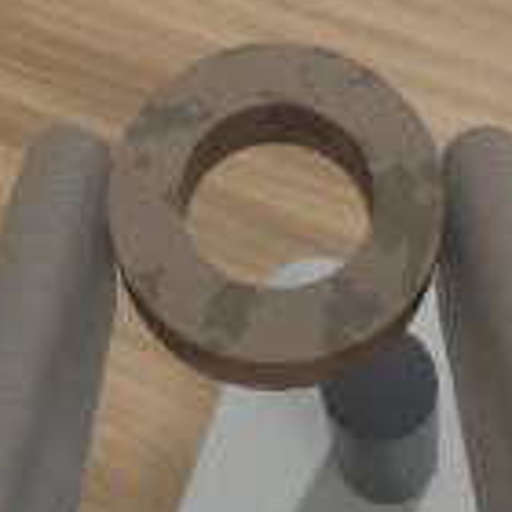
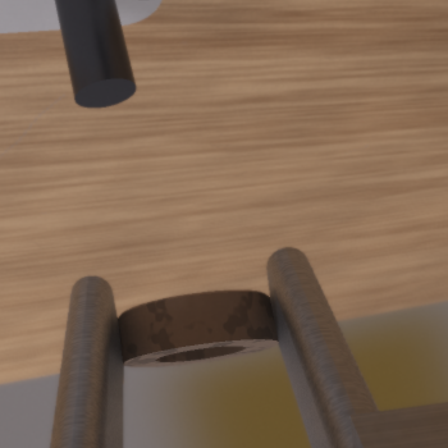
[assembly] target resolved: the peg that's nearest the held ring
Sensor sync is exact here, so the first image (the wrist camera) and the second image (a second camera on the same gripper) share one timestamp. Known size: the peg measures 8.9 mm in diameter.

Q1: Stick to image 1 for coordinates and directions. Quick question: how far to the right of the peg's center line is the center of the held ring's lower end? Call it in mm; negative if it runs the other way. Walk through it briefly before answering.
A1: Leading end at [277, 229], peg at [378, 382]
Gap along the axis ≈ 30.8 mm
Pushed straight on, it lands at [314, 384]
Its miss has a component of 63.8 px to the left
Scale that way ≈ 13.36 px/mm
Offset = 63.8 / 13.36 = 4.8 mm
=> -4.8

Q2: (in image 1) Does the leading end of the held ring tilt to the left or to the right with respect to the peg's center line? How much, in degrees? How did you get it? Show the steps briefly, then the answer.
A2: Leading end at [277, 229]
10 mm back along its center line: [277, 159]
If it were straight, that would be at [259, 157]
The difference has a component of 16.8 px to the right
At about 18.96 px/mm, that's 16.8 / 18.96 = 0.9 mm
Its back end leans asin(0.9 / 10) = 5° that way, so its leading end points to the left
=> 5° left

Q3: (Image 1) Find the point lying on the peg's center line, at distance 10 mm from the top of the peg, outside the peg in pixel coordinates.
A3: [373, 339]

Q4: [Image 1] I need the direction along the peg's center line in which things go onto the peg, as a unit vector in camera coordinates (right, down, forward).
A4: [0.09, 0.57, 0.82]

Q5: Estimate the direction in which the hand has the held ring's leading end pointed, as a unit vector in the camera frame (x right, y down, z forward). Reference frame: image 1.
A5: [0.00, 0.56, 0.83]

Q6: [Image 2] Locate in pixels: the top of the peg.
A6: [105, 93]

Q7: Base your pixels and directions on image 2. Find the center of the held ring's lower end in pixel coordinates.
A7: [193, 307]

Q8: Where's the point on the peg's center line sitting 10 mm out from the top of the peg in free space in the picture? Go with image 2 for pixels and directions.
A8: [120, 159]

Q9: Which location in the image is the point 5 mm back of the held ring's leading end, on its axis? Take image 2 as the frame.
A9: [200, 349]

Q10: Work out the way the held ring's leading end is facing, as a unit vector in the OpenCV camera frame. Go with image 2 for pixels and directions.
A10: [-0.12, -0.89, 0.45]

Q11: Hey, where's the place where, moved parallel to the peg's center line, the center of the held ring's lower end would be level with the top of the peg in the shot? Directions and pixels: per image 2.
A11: [139, 85]

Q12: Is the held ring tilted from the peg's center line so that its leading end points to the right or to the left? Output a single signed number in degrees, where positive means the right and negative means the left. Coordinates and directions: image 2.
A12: +5

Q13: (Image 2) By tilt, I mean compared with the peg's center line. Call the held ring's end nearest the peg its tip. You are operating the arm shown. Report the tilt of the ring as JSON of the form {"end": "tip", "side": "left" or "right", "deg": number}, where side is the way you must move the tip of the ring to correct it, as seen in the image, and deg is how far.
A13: {"end": "tip", "side": "left", "deg": 5}
